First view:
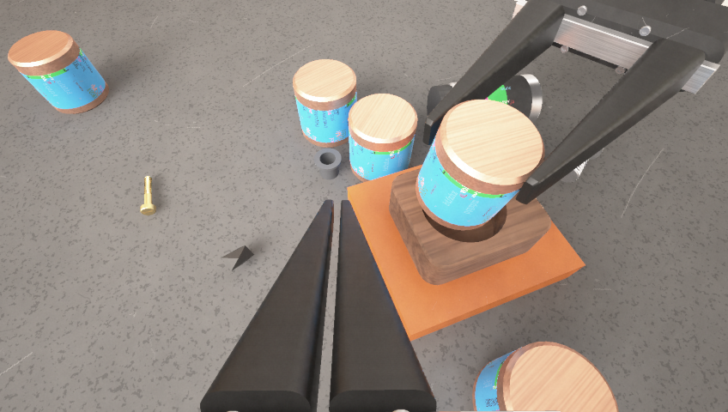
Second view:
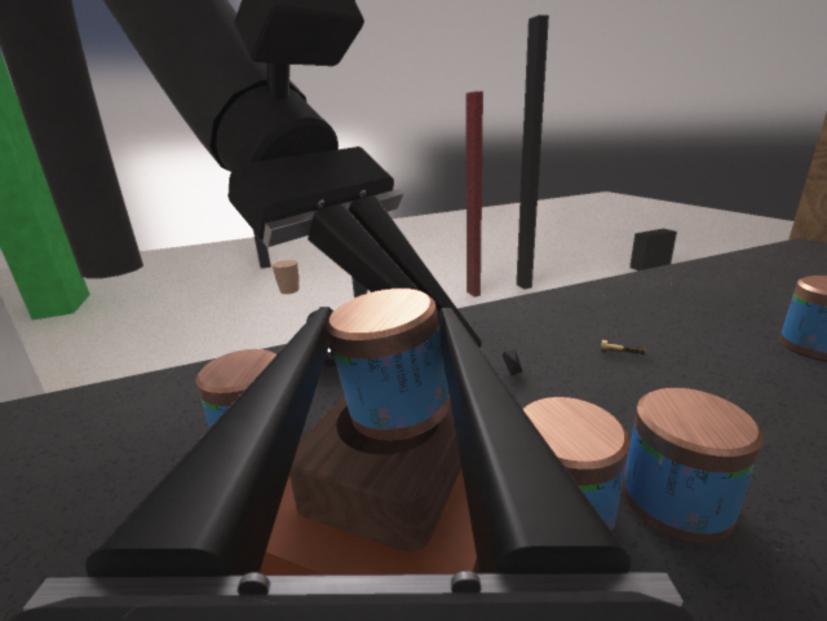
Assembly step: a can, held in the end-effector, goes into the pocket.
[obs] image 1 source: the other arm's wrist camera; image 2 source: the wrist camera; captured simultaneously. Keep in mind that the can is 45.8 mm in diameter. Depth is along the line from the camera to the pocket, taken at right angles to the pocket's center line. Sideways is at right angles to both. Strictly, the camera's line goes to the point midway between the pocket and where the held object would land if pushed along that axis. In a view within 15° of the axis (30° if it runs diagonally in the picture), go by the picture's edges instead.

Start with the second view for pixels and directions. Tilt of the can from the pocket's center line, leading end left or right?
right
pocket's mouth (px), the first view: [463, 204]
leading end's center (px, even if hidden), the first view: [455, 193]
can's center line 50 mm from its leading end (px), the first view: [493, 137]
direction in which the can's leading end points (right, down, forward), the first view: [-0.08, 0.46, 0.88]
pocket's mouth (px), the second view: [388, 418]
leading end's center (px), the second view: [401, 409]
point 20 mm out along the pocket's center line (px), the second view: [385, 381]
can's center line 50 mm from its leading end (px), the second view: [380, 310]
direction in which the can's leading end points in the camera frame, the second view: [0.17, 0.90, 0.40]
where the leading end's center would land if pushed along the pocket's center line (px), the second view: [402, 416]
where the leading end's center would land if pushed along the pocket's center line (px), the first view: [453, 197]
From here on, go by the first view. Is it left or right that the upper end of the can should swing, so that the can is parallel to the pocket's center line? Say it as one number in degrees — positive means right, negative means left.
-6.5
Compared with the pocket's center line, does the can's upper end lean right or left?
right
